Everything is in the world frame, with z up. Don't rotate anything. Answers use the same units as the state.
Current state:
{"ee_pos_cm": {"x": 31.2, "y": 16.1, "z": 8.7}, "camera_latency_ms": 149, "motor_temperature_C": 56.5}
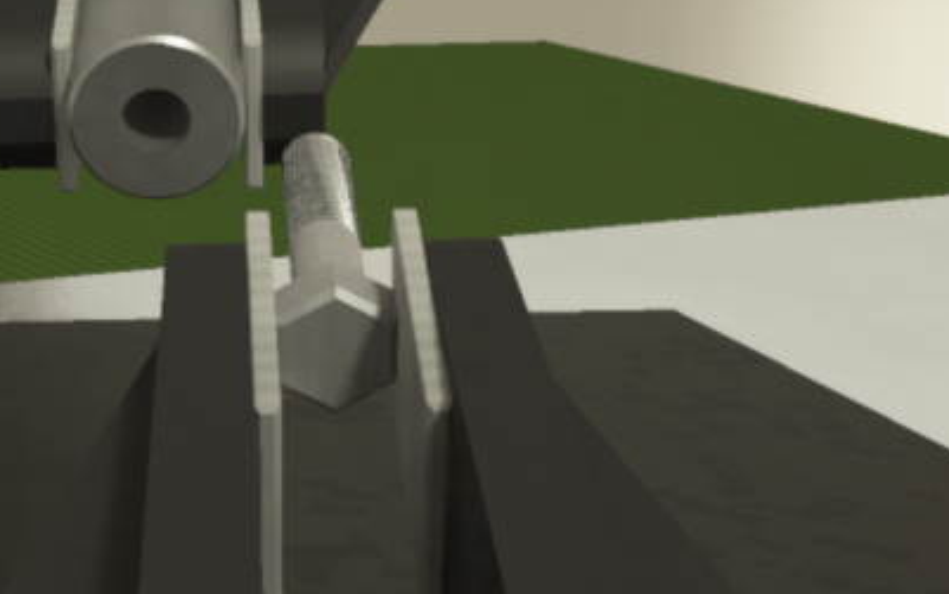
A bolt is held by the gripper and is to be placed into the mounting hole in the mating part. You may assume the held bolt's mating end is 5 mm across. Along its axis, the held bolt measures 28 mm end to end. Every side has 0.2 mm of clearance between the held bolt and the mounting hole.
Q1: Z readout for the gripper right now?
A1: 8.7
